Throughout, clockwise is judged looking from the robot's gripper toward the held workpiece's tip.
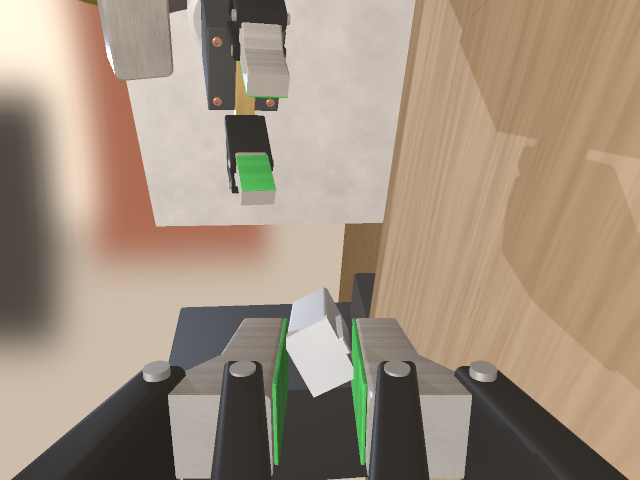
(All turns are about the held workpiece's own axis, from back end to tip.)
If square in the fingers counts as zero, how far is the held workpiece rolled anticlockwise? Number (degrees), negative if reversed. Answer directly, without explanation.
+27
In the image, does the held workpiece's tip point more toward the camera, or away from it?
Away
